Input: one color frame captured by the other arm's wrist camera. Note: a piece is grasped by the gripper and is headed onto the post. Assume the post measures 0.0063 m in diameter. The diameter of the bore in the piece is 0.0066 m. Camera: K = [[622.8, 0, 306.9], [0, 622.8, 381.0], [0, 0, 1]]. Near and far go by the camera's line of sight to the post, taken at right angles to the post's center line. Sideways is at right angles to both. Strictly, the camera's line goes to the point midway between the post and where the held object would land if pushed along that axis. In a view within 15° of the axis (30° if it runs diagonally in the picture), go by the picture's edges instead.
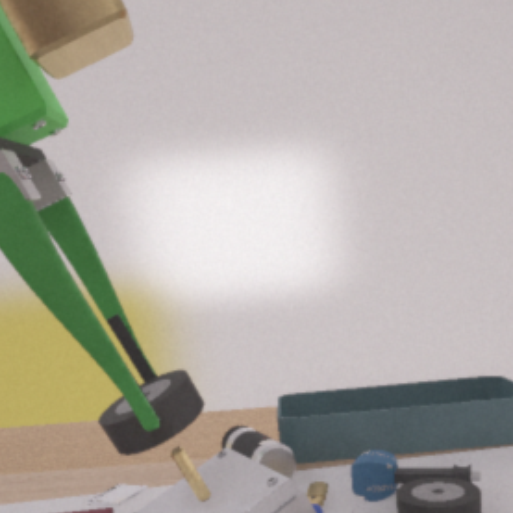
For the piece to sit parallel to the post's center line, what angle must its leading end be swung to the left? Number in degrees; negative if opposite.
0

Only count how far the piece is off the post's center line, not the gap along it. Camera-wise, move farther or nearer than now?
Nearer

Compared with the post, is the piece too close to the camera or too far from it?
Too far
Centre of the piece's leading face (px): (162, 426)
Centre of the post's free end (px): (175, 449)
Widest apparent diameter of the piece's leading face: 100 px
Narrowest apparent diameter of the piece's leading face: 29 px
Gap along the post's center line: 7 mm
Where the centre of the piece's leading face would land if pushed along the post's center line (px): (170, 439)
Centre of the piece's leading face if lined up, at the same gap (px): (167, 435)
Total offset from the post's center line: 15 mm
